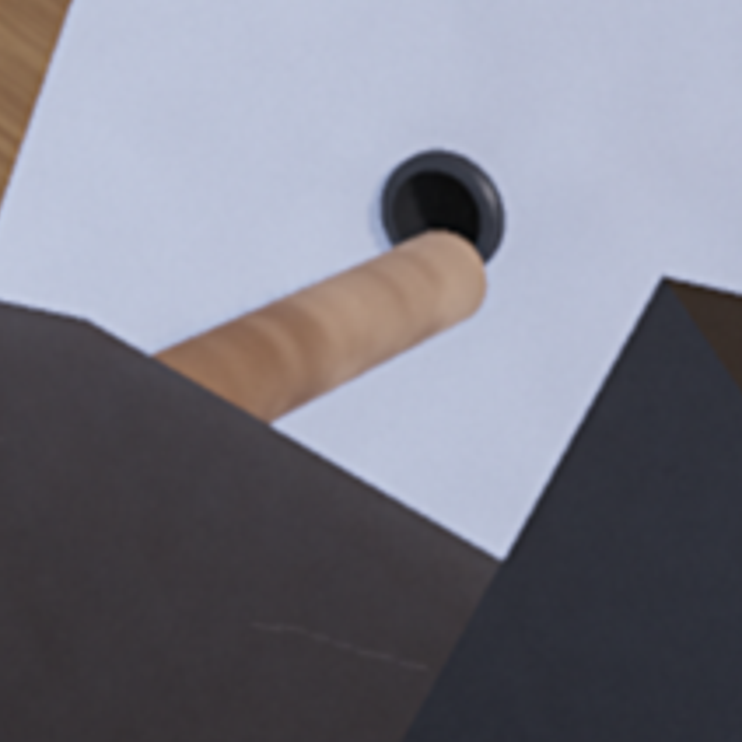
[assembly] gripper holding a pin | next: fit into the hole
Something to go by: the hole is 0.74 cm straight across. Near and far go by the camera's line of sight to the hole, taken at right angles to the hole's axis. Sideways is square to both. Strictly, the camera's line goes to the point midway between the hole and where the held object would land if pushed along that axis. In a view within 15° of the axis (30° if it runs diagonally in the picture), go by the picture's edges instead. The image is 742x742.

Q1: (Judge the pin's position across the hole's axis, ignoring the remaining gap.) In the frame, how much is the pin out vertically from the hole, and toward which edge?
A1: 4.2 mm, toward the bottom edge
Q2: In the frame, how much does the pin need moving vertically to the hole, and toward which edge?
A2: 4.2 mm, toward the top edge
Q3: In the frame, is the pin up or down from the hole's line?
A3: It's down from the line in the frame.
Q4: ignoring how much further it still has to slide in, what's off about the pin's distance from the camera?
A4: it's too close
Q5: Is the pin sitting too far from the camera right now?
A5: No
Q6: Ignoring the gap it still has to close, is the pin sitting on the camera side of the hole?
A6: Yes
